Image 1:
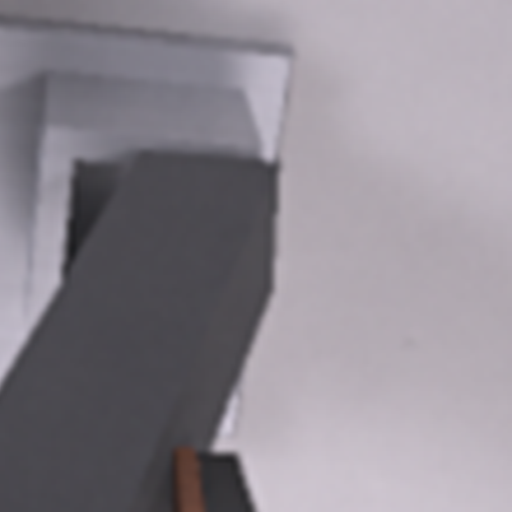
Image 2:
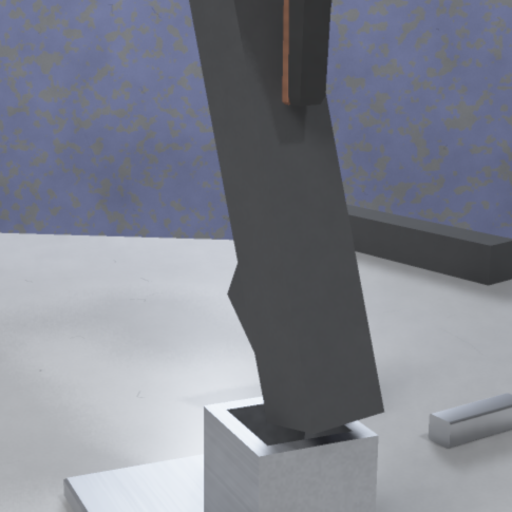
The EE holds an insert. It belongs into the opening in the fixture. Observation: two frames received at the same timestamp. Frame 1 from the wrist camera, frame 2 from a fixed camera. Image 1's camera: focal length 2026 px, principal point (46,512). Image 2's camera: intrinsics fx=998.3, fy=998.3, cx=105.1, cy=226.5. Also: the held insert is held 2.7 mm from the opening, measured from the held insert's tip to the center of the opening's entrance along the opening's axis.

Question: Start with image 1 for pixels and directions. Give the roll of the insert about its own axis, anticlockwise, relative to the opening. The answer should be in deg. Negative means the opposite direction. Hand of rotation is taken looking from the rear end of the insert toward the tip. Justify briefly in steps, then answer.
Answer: Across its tip, its midline runs from (140,214) to (277,227)
Matched to the opening, that would run from (140,208) to (276,233)
So it's rolled about 6° anticlockwise
Final answer: +6
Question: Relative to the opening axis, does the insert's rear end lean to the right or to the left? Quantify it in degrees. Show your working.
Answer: Tip at (208,220)
50 mm back along its center line: (112,418)
If it were straight, that would be at (245,394)
The difference has a component of 136.1 px to the left
At about 10.55 px/mm, that's 136.1 / 10.55 = 12.9 mm
Its rear end leans asin(12.9 / 50) = 15° that way, so its tip points to the right
Final answer: Left, 15 degrees
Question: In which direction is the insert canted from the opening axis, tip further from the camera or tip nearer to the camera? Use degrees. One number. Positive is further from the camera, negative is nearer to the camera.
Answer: -1
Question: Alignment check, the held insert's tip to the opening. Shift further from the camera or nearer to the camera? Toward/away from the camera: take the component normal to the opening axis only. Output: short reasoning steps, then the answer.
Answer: Image 1: tip at (208,220), opening at (142,241)
Image 2: tip at (324,417), opening at (287,419)
Let g be the gap along the axis, d the offset away from image 1's camera, and s the offset to the right in image 1
s ≈ 8.0 mm
In image 1 it looks -1.3 mm out along the axis: 0.34 g + 0.94 d - 0.05 s = -1.3
In image 2 it looks 0.8 mm out along the axis: 0.92 g - 0.28 d - 0.28 s = 0.8
Solving: g = 2.7 mm, d = -1.9 mm
Final answer: Further
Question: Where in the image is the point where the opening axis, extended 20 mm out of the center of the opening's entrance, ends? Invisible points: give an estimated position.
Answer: (150,302)
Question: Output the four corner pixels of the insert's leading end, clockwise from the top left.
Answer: (141,149), (281,160), (273,291), (139,278)
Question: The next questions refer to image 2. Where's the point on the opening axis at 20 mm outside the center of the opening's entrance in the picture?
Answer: (289,324)
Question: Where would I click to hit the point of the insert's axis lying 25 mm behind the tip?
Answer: (301,291)
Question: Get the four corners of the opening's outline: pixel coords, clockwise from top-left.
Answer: (225,409), (305,396), (353,431), (267,445)
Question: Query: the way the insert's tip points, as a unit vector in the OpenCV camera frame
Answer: [0.18, 0.98, 0.01]
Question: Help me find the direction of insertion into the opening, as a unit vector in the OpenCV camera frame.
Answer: [0.02, 0.98, 0.22]
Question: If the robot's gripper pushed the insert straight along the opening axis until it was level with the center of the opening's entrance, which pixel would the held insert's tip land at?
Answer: (324,430)
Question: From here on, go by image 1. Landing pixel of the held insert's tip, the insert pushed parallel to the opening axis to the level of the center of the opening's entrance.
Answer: (206,213)
